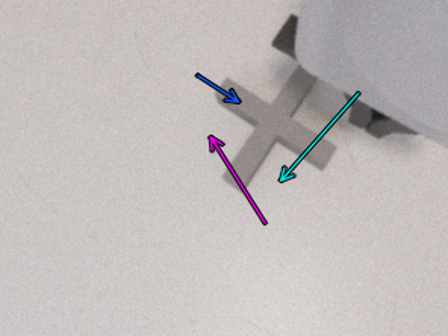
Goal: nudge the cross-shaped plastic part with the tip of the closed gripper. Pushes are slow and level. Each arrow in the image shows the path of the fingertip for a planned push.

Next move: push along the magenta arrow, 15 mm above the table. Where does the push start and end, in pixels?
From (265, 223) to (210, 137)

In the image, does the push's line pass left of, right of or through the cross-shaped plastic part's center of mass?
Left of it

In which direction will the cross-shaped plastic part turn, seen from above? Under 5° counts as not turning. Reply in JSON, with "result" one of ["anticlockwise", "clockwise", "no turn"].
{"result": "clockwise"}
